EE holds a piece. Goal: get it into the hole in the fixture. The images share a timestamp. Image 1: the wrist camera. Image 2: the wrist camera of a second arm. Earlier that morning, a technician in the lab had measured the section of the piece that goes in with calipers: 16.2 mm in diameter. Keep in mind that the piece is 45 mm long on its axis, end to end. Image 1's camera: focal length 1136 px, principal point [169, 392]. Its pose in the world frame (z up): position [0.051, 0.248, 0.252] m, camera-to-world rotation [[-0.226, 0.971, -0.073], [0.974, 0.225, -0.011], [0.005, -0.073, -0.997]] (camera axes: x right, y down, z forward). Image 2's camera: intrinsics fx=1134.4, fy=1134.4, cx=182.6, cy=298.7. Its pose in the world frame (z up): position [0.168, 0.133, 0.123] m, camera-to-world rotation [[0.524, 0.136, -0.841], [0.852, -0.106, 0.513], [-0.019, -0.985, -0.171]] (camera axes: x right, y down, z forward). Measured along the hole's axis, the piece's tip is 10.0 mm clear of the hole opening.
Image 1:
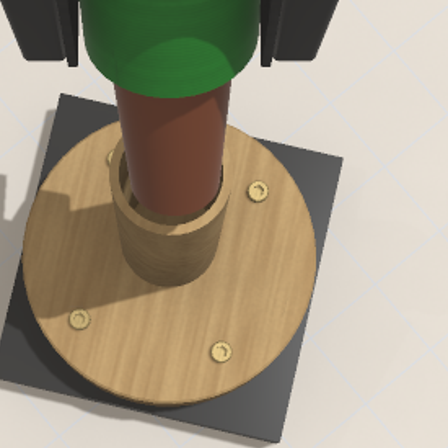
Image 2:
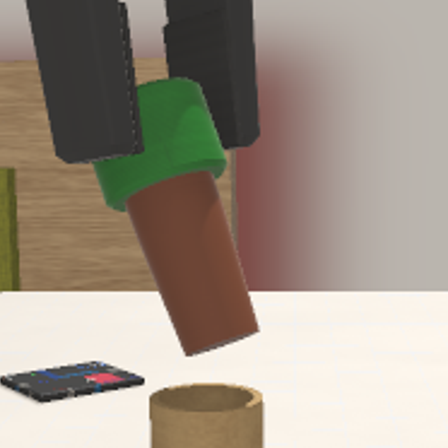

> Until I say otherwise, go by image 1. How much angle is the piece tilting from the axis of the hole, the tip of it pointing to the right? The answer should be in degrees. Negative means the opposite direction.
1.5
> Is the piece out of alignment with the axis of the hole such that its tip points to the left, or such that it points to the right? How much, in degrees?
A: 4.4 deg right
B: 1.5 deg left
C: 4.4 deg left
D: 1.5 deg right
D
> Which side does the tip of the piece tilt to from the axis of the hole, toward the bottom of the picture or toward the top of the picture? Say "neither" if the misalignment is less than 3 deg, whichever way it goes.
Down
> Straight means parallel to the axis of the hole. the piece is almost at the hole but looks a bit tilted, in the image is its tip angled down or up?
its tip is angled down.
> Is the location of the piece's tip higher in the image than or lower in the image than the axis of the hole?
Lower
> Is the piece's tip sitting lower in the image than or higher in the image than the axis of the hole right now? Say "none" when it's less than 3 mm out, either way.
Lower
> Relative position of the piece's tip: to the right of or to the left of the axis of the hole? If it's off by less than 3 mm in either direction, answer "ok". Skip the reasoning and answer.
ok
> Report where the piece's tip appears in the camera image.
[175, 179]
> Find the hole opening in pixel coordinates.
[171, 173]
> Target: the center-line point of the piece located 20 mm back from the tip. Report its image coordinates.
[172, 86]
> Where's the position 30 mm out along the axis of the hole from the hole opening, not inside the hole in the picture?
[172, 114]
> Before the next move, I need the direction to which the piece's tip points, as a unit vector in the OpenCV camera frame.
[0.02, 0.48, 0.88]
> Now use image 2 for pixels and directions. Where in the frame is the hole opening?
[206, 396]
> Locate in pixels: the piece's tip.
[222, 343]
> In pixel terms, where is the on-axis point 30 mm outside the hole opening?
[203, 227]
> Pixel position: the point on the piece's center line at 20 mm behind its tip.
[185, 236]
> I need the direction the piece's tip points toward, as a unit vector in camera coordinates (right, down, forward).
[0.33, 0.94, -0.12]
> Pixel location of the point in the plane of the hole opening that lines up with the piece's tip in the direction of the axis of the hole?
[223, 399]
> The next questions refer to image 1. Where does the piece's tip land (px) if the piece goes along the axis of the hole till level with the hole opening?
[174, 196]
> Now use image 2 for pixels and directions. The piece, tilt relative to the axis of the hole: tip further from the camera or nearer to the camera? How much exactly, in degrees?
16.3 deg nearer
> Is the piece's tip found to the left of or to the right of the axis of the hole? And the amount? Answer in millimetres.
3.0 mm right
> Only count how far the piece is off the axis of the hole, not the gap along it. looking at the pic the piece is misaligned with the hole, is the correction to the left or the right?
to the left
